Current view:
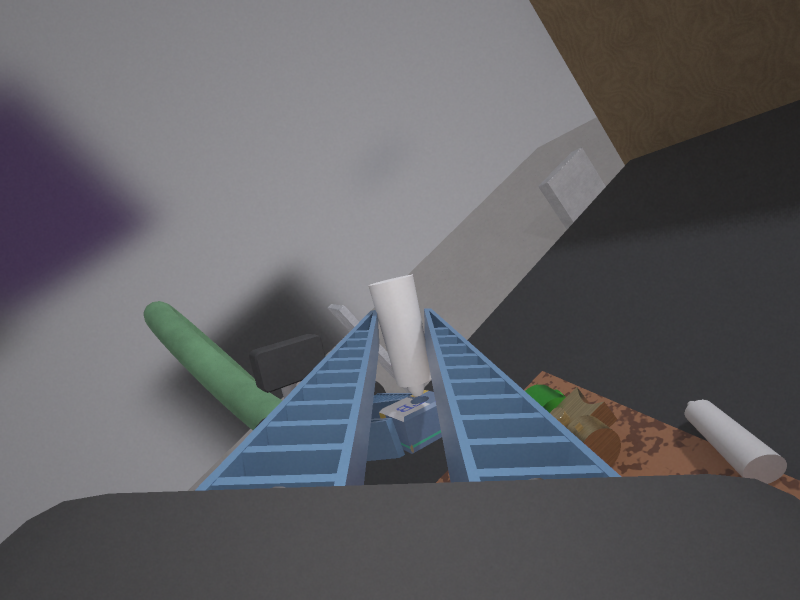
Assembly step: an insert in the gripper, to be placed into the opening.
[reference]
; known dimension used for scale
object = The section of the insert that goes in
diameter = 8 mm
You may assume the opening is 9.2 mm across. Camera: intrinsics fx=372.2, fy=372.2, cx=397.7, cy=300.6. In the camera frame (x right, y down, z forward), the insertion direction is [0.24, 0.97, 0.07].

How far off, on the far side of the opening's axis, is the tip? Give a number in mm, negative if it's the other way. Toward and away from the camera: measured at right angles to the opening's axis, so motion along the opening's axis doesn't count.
-1
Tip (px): [418, 394]
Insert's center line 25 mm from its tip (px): [405, 343]
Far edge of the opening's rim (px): [418, 396]
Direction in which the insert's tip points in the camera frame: [0.23, 0.97, 0.11]
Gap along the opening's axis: 3 mm
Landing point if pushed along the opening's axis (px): [419, 401]
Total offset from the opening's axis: 1 mm
